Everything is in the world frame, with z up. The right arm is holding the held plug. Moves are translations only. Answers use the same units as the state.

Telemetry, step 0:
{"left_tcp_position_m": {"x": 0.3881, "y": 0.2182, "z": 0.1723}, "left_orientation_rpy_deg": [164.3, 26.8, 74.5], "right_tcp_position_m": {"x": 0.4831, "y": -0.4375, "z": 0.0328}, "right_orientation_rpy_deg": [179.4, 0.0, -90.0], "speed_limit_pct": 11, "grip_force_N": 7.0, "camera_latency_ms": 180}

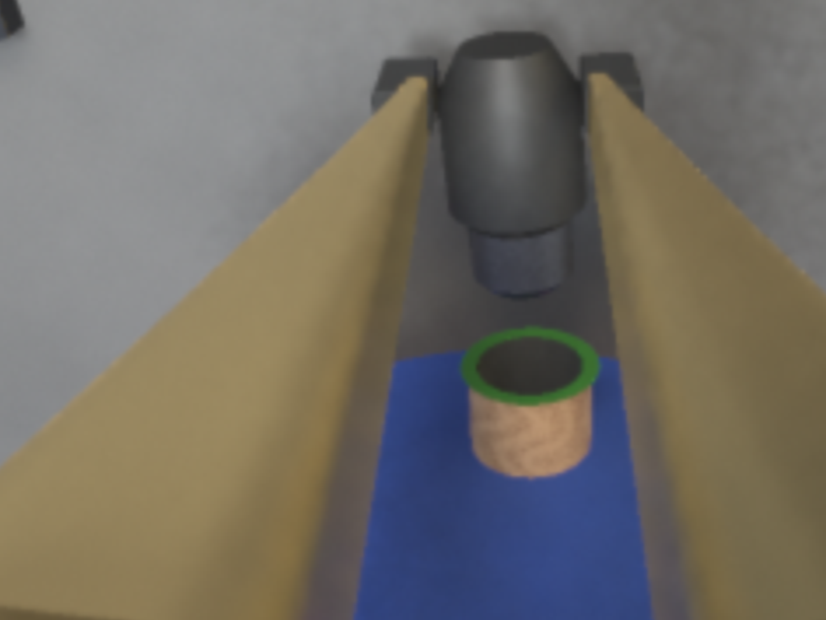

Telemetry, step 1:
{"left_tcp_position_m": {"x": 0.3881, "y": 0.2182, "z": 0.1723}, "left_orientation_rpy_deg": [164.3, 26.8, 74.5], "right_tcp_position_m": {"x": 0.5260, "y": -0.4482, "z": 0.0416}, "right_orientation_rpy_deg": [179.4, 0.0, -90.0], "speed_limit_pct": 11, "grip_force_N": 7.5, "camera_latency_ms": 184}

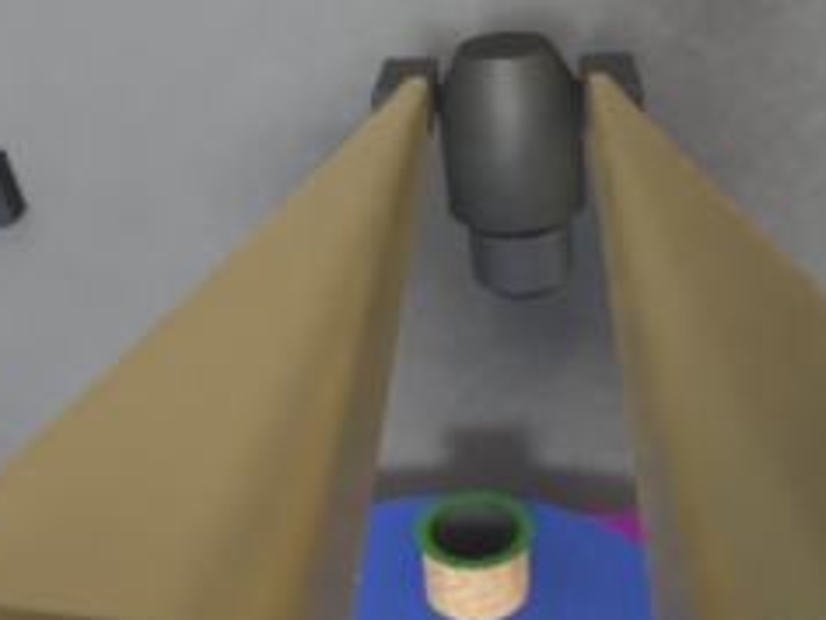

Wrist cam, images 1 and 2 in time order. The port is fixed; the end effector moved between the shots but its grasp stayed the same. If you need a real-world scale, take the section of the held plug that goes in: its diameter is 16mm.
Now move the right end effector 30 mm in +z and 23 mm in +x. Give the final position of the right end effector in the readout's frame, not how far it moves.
{"x": 0.5490, "y": -0.4482, "z": 0.0716}
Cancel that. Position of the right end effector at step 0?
{"x": 0.4831, "y": -0.4375, "z": 0.0328}
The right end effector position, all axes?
{"x": 0.5260, "y": -0.4482, "z": 0.0416}
